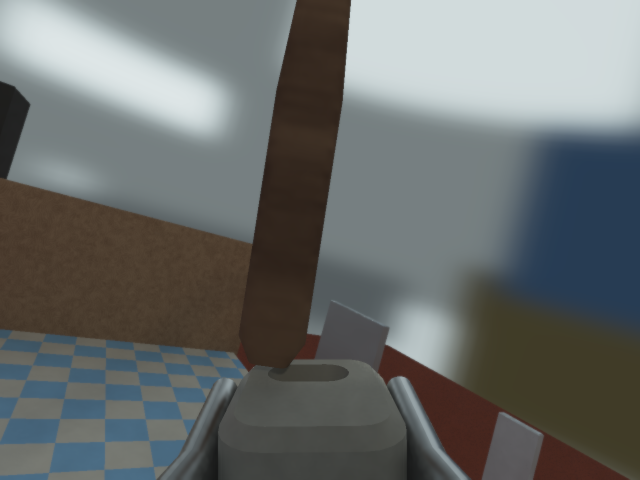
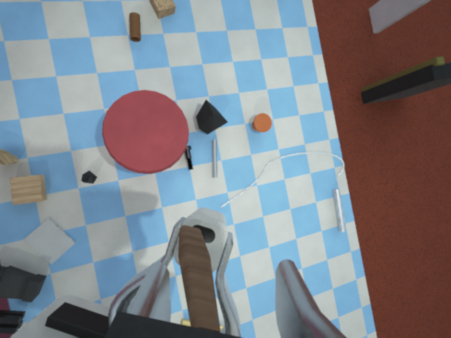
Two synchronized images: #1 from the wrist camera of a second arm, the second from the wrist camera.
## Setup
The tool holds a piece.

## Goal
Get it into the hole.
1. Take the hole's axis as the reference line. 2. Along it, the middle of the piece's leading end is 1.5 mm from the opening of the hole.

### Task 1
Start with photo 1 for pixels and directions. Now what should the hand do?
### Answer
Tilt the piece's back end 9.1 degrees left, pivoting on its leading end. Shift the piece 6.4 mm right. Then push it straight in.
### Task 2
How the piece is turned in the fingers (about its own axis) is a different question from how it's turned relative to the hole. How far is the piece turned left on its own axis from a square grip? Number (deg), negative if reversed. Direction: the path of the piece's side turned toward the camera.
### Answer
17.2
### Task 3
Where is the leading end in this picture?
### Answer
(268, 363)
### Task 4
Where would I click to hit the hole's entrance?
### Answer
(308, 372)
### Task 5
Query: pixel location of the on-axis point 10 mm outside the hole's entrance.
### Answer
(308, 310)
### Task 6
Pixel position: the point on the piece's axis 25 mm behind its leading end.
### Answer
(292, 209)
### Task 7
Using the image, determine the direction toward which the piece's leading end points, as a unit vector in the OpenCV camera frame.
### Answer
[-0.15, 0.99, 0.00]
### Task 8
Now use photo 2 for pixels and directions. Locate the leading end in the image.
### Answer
(190, 230)
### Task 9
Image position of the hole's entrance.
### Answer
(202, 234)
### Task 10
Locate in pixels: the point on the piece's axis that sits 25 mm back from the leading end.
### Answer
(192, 242)
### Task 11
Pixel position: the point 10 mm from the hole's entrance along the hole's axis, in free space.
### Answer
(201, 237)
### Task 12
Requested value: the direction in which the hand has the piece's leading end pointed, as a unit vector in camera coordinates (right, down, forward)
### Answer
[-0.15, 0.05, 0.99]
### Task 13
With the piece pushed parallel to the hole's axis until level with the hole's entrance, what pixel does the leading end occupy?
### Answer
(190, 229)
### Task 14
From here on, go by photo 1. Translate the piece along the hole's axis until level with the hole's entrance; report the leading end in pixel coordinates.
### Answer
(268, 372)
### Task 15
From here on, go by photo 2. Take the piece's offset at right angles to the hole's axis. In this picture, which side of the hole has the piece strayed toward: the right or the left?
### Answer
It has strayed toward the left.
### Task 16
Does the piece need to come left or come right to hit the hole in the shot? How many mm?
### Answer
Right, 6.1 mm
